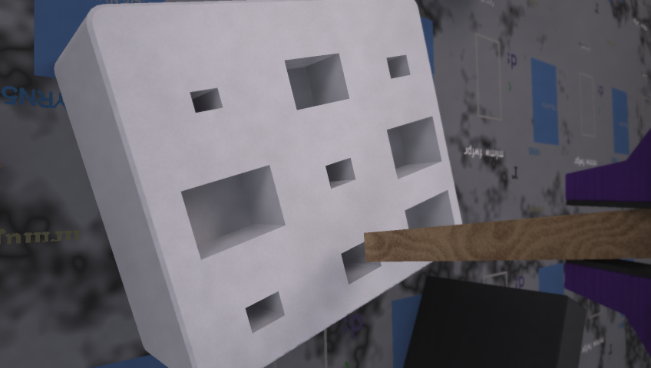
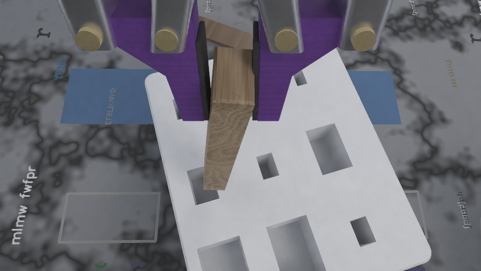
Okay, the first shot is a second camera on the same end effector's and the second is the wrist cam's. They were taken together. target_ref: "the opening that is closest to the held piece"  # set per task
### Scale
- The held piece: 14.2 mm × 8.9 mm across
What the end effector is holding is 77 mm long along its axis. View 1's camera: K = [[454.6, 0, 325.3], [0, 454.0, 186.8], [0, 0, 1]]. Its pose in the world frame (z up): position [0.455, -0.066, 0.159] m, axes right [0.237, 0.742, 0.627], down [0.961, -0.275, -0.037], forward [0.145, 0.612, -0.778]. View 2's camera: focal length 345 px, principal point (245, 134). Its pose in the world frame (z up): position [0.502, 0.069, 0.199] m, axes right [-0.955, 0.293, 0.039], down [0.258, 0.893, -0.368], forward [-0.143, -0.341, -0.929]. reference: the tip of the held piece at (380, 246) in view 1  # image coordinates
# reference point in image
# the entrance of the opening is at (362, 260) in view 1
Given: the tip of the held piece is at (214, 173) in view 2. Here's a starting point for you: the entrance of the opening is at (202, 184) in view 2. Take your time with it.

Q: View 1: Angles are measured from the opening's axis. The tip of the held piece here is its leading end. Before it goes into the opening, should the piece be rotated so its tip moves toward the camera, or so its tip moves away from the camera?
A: It should be rotated so its tip moves toward the camera.
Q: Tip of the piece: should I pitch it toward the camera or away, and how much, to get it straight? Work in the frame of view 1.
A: Toward, 2°
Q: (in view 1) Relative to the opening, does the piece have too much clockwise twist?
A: Yes.
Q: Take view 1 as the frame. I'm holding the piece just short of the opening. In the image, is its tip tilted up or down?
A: Down
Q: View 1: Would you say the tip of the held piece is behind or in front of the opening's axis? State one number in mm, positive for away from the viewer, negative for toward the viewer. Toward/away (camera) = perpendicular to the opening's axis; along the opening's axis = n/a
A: -2.9
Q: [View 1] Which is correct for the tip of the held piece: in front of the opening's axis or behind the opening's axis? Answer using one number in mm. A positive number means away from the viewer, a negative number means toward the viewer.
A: -2.9
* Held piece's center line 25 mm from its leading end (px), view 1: (443, 242)
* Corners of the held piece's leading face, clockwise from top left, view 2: (205, 158), (223, 159), (223, 189), (204, 188)
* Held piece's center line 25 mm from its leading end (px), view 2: (218, 154)
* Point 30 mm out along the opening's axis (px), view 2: (196, 165)
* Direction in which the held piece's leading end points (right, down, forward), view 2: [-0.14, 0.39, 0.91]
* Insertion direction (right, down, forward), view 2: [-0.04, 0.37, 0.93]
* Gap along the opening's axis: 10.7 mm
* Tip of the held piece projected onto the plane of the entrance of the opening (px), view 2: (215, 180)
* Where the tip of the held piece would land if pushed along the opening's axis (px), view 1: (357, 244)
